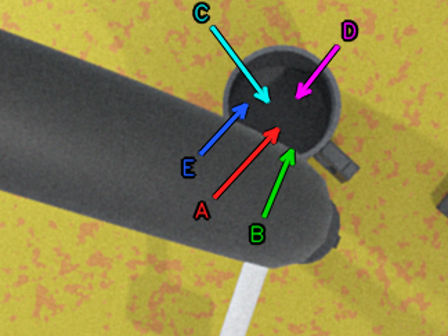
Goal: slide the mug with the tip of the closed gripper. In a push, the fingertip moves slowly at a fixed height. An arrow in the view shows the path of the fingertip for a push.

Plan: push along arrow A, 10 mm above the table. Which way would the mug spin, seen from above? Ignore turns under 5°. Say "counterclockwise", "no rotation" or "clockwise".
no rotation
